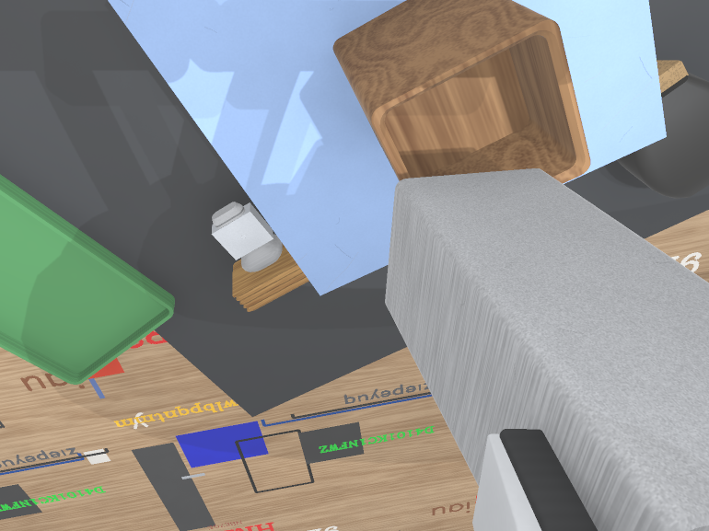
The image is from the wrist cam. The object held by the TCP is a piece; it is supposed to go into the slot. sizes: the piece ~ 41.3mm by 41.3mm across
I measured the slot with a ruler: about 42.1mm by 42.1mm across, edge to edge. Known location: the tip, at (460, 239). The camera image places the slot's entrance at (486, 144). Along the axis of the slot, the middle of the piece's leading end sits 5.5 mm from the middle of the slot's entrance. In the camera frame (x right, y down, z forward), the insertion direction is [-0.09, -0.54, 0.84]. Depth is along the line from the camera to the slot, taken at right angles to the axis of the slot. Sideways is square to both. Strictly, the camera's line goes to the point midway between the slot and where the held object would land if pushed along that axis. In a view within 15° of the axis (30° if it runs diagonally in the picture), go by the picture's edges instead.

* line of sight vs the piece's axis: 41°
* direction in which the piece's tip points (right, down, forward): [-0.15, -0.45, 0.88]
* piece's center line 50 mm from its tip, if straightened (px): (552, 393)
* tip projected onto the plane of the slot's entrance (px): (453, 228)
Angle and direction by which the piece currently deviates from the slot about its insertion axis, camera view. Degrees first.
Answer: 29° clockwise
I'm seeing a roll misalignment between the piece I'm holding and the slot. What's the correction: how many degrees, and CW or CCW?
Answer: 29° CCW
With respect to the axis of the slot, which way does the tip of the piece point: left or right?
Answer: left
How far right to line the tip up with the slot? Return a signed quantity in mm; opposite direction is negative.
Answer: 20.1
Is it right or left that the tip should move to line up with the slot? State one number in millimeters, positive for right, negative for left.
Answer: 20.1
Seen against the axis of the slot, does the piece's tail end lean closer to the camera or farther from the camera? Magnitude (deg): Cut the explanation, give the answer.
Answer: closer, 2°
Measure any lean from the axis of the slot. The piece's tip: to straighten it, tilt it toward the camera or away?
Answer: Toward, by 2°.
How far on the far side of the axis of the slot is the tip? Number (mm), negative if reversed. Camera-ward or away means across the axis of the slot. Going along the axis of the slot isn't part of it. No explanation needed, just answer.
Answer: 18.2
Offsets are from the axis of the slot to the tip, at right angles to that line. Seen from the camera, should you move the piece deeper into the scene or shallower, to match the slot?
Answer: Shallower
